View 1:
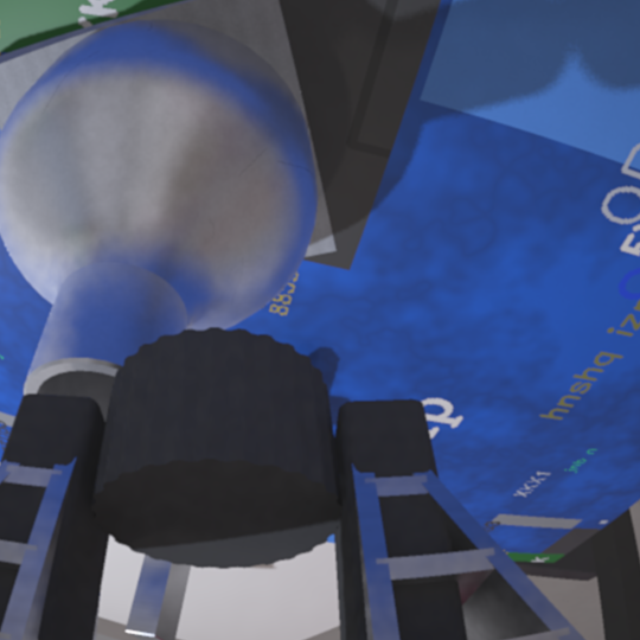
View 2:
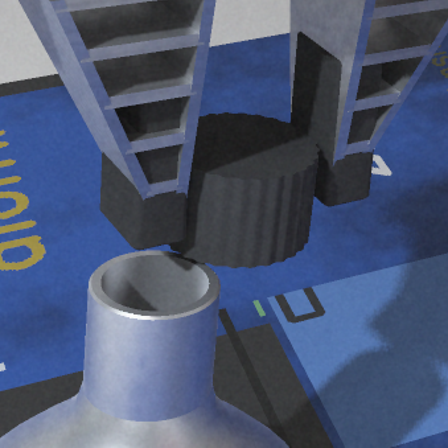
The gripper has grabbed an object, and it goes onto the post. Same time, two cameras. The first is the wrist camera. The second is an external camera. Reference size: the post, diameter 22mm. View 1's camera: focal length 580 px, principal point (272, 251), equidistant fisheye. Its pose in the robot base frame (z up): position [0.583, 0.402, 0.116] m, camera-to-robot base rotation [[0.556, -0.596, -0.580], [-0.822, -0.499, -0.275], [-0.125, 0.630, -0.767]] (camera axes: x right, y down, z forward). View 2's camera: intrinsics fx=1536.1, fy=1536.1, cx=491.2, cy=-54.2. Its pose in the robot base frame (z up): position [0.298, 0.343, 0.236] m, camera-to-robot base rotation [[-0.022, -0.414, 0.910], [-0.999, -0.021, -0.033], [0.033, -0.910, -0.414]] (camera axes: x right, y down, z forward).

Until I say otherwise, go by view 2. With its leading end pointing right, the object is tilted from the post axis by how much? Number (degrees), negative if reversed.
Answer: -1.0

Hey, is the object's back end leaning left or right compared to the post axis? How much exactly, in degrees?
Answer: 1.0° right

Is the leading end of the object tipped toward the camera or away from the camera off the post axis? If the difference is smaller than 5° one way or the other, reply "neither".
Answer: neither

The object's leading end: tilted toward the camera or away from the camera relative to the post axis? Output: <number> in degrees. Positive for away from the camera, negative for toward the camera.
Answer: -0.7

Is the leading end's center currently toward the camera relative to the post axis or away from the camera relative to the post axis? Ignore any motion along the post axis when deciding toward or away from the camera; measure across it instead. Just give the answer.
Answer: Away

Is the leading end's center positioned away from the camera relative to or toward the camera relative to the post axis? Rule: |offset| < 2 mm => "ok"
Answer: Away

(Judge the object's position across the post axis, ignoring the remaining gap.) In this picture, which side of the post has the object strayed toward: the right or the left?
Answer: It has strayed toward the right.

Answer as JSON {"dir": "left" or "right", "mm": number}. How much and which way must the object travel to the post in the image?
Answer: {"dir": "left", "mm": 12.7}

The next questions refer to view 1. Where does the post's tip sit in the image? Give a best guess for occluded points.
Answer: (97, 412)

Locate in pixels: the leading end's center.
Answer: (219, 403)

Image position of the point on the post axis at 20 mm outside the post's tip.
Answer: (71, 541)

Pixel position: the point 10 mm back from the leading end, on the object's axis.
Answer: (218, 471)

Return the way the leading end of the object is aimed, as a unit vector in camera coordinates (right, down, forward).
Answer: [-0.04, -0.60, 0.80]

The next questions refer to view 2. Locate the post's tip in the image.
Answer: (155, 282)

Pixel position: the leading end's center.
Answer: (233, 229)

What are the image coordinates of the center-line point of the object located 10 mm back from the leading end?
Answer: (239, 179)

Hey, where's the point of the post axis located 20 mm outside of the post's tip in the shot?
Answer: (163, 176)

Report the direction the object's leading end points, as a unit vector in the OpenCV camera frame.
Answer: [-0.15, 0.95, 0.29]

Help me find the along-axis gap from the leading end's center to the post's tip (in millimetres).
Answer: 2.9

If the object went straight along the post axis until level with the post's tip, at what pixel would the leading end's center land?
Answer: (232, 244)

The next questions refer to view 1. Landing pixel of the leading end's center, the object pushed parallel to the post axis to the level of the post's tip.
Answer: (220, 385)
